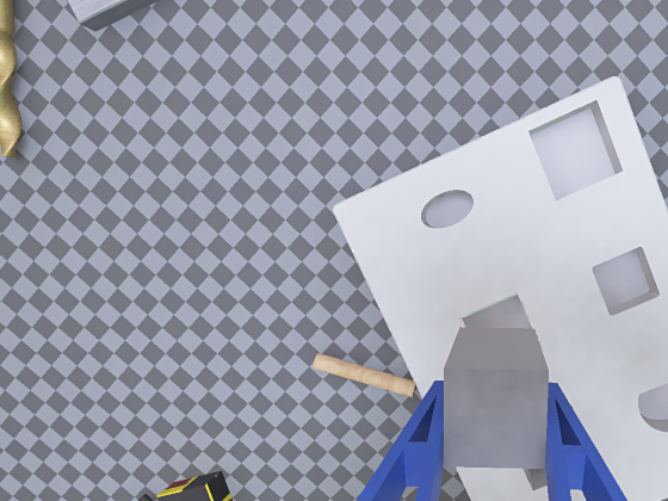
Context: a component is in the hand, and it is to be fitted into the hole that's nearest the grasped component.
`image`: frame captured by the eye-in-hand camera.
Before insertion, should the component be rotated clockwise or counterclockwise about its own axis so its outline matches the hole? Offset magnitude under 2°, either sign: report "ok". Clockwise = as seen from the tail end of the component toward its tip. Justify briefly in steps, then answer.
Across its tip, its midline runs from (459, 363) to (533, 364)
Matched to the hole, that would run from (462, 378) to (530, 349)
So it's rolled about 24° clockwise
Answer: Counterclockwise
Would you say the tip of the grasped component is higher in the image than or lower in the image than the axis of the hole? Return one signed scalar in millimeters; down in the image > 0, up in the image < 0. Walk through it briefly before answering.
Tip at (496, 364), hole at (501, 334)
Gap along the axis ≈ 69.5 mm
Pushed straight in, it lands at (497, 325)
Its miss has a component of 8.8 px up in the image
Scale that way ≈ 2.35 px/mm
Offset = 8.8 / 2.35 = 3.7 mm
Answer: -3.7
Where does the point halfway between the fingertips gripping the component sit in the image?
(495, 394)
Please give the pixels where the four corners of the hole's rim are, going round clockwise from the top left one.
(461, 318), (517, 294), (541, 349), (486, 372)
